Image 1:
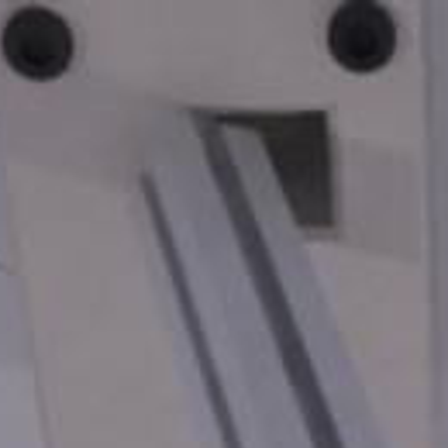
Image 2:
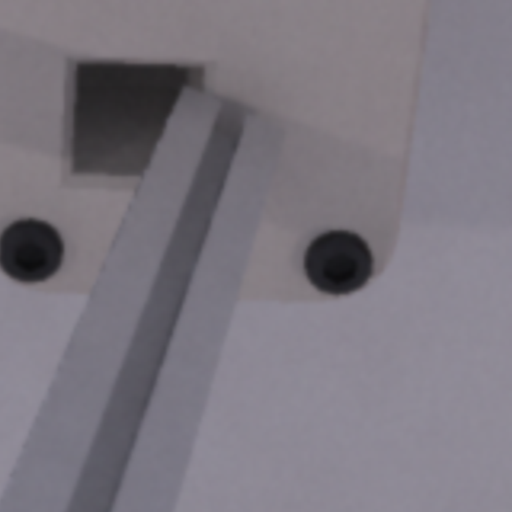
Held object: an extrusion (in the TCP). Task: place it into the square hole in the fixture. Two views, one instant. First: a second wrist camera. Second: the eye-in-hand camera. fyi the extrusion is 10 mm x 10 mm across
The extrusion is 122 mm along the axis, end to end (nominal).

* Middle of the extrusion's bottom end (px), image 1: [192, 170]
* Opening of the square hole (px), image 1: [269, 176]
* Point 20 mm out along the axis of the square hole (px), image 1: [265, 274]
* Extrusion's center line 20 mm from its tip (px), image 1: [232, 281]
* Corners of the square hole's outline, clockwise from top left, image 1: [201, 118], [327, 114], [334, 231], [213, 235]
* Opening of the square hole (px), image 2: [137, 125]
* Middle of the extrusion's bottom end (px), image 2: [213, 153]
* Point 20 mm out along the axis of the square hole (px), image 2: [143, 234]
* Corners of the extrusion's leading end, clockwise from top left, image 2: [184, 85], [286, 131], [240, 221], [141, 176]
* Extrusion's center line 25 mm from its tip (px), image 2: [168, 273]
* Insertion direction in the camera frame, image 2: [0.08, -0.50, 0.86]
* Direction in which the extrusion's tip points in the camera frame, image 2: [0.28, -0.42, 0.86]
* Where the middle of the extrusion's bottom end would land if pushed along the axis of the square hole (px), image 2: [211, 144]
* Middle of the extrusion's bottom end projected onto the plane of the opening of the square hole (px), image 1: [193, 161]
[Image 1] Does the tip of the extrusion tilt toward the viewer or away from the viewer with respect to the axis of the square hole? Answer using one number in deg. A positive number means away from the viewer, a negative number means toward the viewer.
-2
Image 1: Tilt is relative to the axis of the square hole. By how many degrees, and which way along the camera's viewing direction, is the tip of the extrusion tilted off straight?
2° toward the camera
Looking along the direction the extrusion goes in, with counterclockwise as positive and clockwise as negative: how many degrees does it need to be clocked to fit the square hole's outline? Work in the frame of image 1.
19°
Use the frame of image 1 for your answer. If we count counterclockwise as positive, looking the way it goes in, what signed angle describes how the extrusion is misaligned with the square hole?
-19°
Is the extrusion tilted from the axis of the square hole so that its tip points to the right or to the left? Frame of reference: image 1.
Left
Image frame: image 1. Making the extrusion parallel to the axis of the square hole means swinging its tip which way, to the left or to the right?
Right
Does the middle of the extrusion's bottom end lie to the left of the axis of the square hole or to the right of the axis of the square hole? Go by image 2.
Right
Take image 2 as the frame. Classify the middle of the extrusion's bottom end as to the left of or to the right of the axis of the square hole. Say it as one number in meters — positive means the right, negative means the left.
0.007
